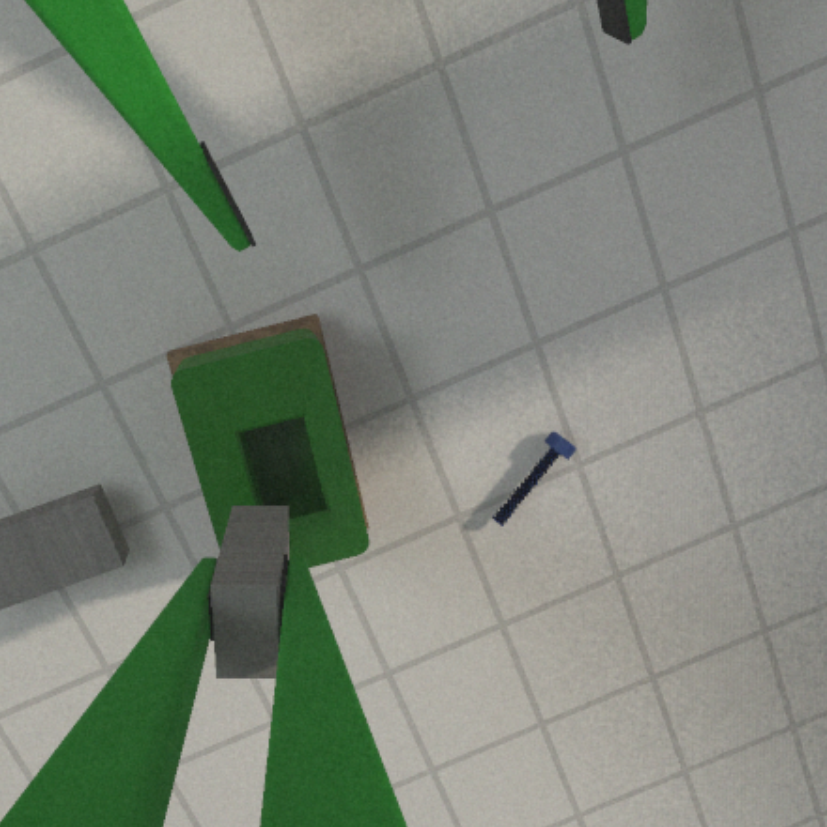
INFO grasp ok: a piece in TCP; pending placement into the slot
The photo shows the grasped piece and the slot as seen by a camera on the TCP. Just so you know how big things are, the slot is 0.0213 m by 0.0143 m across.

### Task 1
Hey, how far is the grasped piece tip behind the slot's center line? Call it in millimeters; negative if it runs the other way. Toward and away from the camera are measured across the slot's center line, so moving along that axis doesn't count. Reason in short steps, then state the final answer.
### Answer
Leading end at (262, 545), slot at (283, 472)
Gap along the axis ≈ 8.7 mm
Pushed straight in, it lands at (261, 533)
Its miss has a component of 58.2 px away from the viewer
Scale that way ≈ 4.43 px/mm
Offset = 58.2 / 4.43 = 13.1 mm
So: 13.1

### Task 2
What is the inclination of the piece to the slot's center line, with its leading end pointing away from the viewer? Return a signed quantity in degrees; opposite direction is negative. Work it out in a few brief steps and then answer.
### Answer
Leading end at (262, 545)
30 mm back along its center line: (249, 614)
If it were straight, that would be at (264, 598)
The difference has a component of 15.2 px away from the viewer
At about 5.14 px/mm, that's 15.2 / 5.14 = 3.0 mm
Its back end leans asin(3.0 / 30) = 6° that way, so its leading end points toward the viewer
So: -6

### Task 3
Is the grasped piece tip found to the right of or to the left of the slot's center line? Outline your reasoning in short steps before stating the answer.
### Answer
Leading end at (262, 545), slot at (283, 472)
Gap along the axis ≈ 8.7 mm
Pushed straight in, it lands at (261, 533)
Its miss has a component of 27.3 px to the left
Scale that way ≈ 4.61 px/mm
Offset = 27.3 / 4.61 = 5.9 mm
So: Left

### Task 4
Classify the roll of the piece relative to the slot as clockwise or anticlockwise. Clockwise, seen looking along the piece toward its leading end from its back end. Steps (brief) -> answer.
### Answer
Across its leading end, its midline runs from (234, 545) to (289, 545)
Matched to the slot, that would run from (235, 551) to (288, 539)
So it's rolled about 13° clockwise
So: Clockwise

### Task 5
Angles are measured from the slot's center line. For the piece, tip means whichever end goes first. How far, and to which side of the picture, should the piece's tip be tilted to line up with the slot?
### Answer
5° to the left

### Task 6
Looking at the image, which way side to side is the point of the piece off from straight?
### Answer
Right

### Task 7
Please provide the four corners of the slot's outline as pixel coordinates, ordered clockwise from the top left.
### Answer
(238, 433), (303, 417), (327, 510), (264, 526)

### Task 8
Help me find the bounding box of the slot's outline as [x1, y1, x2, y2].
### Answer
[238, 417, 327, 526]

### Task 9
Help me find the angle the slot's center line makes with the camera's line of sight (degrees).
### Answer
14°

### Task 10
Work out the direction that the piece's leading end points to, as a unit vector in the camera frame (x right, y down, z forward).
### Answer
[0.00, -0.41, 0.91]
